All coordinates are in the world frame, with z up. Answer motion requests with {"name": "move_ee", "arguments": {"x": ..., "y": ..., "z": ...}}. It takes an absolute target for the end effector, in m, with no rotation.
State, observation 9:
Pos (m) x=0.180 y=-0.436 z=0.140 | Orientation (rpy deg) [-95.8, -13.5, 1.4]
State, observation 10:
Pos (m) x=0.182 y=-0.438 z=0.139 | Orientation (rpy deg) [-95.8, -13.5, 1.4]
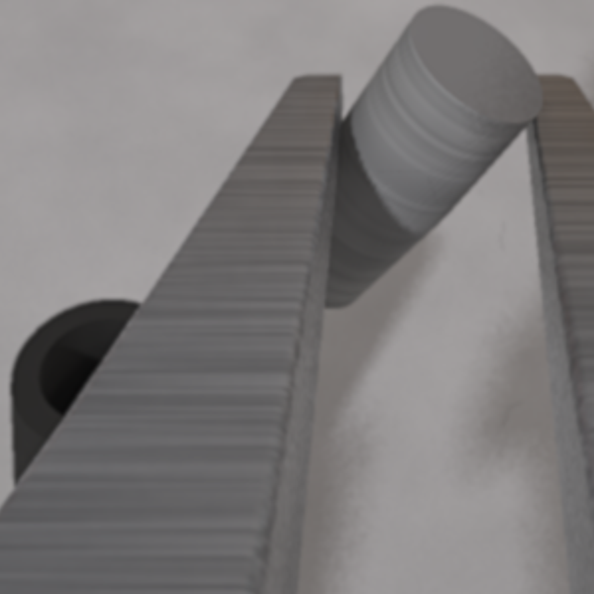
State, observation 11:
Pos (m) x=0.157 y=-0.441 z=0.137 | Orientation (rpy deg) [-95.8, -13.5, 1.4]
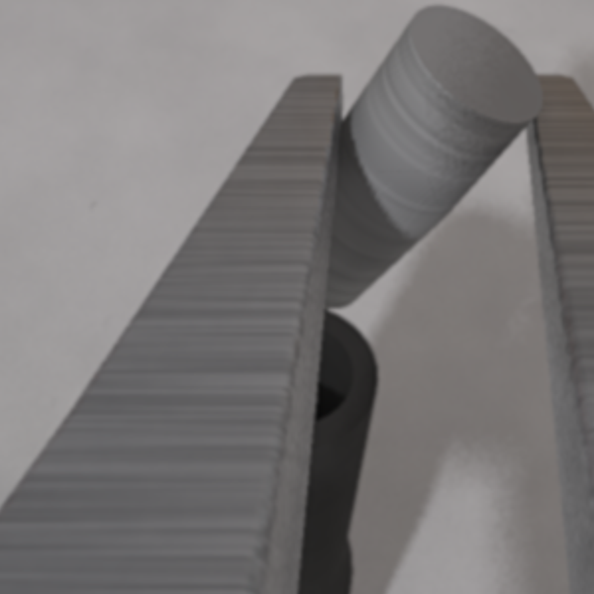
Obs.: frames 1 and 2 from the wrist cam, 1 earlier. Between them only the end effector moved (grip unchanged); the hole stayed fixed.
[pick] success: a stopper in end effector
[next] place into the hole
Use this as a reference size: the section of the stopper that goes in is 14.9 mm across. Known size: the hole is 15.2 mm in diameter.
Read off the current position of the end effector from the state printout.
x=0.157 y=-0.441 z=0.137
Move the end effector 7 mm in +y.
{"name": "move_ee", "arguments": {"x": 0.157, "y": -0.434, "z": 0.137}}
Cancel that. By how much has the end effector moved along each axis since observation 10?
x=-0.025 y=-0.003 z=-0.002
